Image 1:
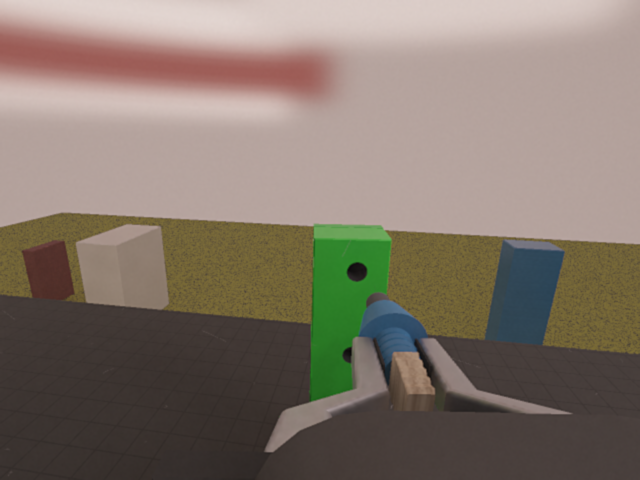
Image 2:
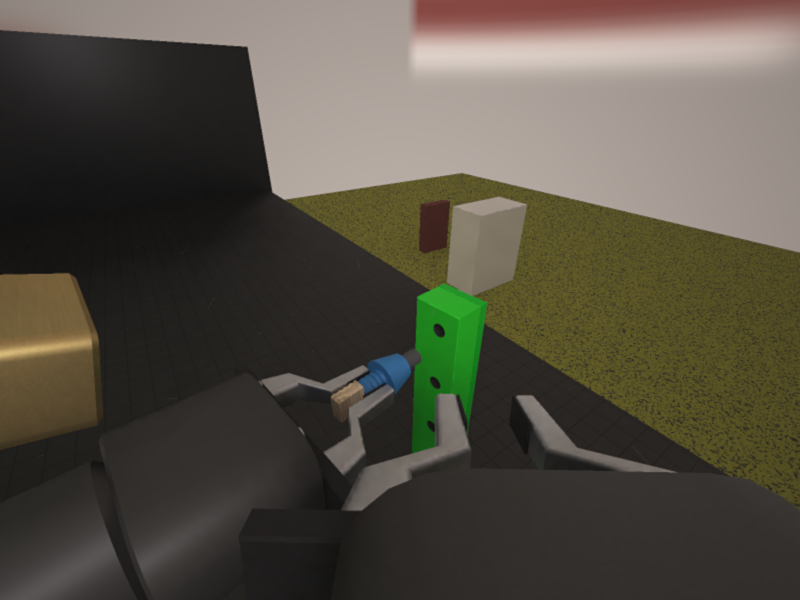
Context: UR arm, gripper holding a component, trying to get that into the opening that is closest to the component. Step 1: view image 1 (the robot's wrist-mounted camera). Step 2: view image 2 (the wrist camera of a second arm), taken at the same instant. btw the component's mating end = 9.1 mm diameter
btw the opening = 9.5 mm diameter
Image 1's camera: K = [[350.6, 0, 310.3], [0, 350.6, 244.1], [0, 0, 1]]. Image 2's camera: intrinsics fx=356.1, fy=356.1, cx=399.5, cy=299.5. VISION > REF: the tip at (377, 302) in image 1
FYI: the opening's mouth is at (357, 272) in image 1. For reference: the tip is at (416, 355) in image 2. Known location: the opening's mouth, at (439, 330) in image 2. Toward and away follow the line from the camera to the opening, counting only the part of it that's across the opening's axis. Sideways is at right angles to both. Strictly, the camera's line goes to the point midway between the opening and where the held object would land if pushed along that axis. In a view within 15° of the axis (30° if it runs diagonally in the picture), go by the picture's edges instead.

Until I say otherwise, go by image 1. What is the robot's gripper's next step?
Tilt the component's tail end 2.5° to the near side, pivoting on its tip. Shift the component 4 mm left and 4 mm to the near side. Then guide it straight in.
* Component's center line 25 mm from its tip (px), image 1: (391, 340)
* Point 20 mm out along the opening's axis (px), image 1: (363, 290)
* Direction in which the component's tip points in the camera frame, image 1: [0.01, -0.33, 0.94]
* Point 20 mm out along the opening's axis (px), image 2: (416, 344)
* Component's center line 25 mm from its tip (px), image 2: (383, 377)
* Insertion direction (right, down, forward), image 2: [0.73, -0.34, 0.60]
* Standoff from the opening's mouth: 25 mm
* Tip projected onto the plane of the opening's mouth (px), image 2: (445, 337)
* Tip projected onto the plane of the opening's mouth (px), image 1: (367, 277)
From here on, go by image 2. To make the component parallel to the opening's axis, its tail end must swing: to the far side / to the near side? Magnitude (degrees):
1.8° to the near side
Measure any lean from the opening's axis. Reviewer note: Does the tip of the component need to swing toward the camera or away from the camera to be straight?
The tip needs to swing 1.8° away from the camera.
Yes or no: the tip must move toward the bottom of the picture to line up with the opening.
No
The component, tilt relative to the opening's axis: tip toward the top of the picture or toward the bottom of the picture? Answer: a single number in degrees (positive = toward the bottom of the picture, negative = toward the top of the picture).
-1.9
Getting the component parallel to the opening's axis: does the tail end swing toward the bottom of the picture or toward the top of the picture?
Up
